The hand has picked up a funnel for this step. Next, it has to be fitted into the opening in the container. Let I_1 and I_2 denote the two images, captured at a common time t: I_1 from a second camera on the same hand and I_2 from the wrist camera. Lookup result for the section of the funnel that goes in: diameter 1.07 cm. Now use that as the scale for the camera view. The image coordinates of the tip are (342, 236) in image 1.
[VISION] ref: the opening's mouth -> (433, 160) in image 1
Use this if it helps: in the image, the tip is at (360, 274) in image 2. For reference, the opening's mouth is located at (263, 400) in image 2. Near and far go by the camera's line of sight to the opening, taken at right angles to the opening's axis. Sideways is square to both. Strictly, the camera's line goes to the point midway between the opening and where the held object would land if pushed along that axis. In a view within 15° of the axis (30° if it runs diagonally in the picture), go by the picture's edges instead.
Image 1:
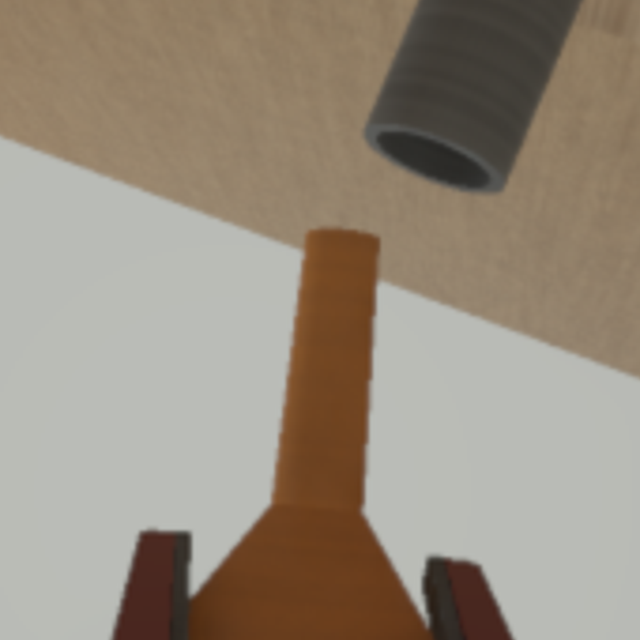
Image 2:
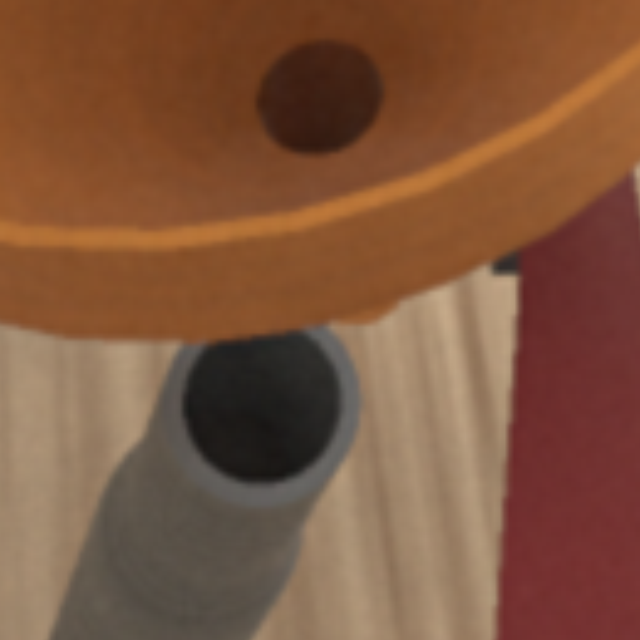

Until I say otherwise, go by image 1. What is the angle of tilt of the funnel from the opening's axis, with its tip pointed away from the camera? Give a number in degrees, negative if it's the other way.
-1
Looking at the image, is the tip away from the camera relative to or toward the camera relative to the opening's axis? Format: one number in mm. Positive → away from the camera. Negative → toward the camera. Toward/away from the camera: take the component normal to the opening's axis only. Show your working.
Image 1: tip at (342, 236), opening at (433, 160)
Image 2: tip at (360, 274), opening at (263, 400)
Let g be the gap along the axis, d the offset away from image 1's camera, and s the offset to the right in image 1
s ≈ -6.0 mm
In image 1 it looks 11.6 mm out along the axis: 0.96 g + 0.29 d + 0.01 s = 11.6
In image 2 it looks 11.8 mm out along the axis: 0.36 g + 0.85 d - 0.39 s = 11.8
Solving: g = 10.1 mm, d = 6.9 mm
Answer: +6.9
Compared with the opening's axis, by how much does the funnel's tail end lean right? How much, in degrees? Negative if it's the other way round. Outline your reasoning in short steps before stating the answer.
Tip at (342, 236)
30 mm back along its center line: (317, 498)
If it were straight, that would be at (240, 478)
The difference has a component of 78.8 px right
At about 8.82 px/mm, that's 78.8 / 8.82 = 8.9 mm
Its tail end leans asin(8.9 / 30) = 17° that way, so its tip points left
Answer: +17
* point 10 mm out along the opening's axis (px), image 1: (398, 243)
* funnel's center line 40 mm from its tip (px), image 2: (306, 34)
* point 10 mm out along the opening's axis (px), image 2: (285, 356)
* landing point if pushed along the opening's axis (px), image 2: (335, 320)
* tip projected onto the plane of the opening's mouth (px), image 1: (376, 156)
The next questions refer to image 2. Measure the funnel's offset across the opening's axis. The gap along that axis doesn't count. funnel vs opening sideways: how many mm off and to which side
2.4 mm, right
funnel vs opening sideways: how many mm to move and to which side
2.4 mm, left
